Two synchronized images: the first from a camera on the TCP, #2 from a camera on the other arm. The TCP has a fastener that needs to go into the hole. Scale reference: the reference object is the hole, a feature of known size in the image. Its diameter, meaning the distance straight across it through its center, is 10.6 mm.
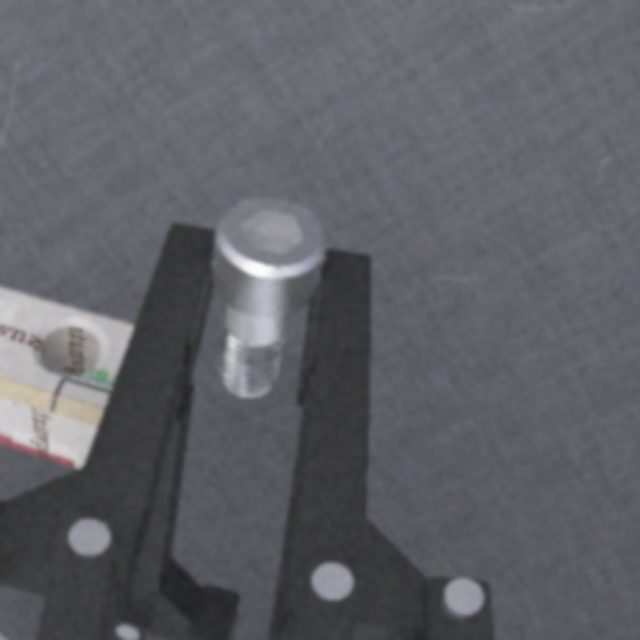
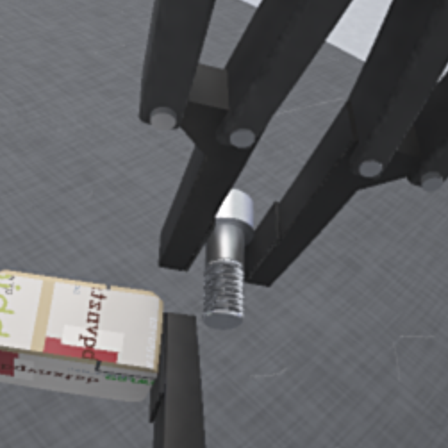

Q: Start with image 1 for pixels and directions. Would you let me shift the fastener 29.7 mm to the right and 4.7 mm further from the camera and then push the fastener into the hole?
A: No. That move goes the wrong way. Move the fastener 29.7 mm to the left and 4.7 mm further from the camera. Then push it straight in.
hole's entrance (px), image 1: (70, 346)
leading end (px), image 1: (247, 374)
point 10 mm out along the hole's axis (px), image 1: (68, 309)
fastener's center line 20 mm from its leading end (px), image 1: (261, 296)
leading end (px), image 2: (222, 321)
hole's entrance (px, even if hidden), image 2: (97, 305)
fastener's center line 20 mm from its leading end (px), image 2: (224, 249)
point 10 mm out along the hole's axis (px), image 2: (102, 267)
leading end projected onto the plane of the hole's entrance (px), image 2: (222, 328)
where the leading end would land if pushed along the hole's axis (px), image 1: (246, 379)
